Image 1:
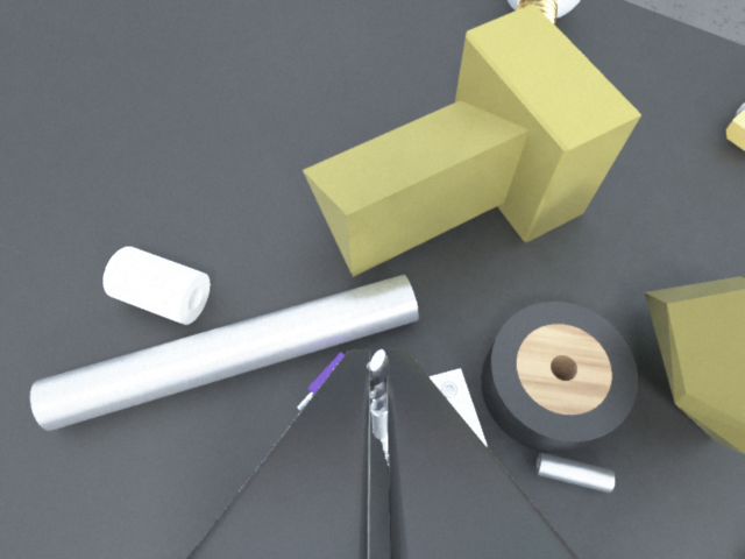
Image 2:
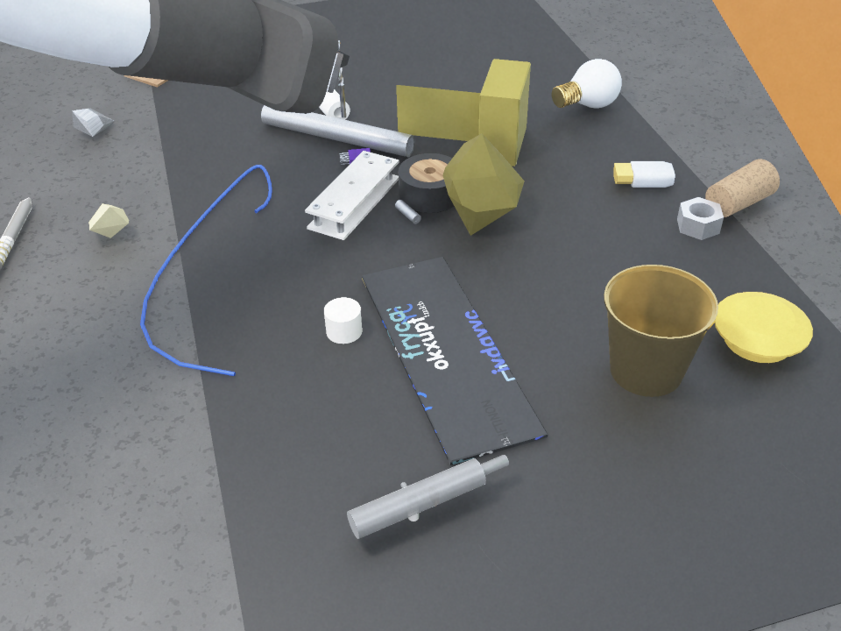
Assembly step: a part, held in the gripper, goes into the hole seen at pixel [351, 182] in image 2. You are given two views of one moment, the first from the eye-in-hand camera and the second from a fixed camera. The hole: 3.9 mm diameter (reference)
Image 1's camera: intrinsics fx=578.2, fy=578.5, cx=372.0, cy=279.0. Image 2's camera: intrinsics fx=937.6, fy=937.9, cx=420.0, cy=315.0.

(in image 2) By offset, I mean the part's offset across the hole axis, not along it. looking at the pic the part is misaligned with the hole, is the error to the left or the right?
to the left
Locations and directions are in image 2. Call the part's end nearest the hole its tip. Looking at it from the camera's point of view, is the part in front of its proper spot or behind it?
behind
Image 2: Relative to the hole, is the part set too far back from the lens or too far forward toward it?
Too far back from the lens, 24.1 mm.
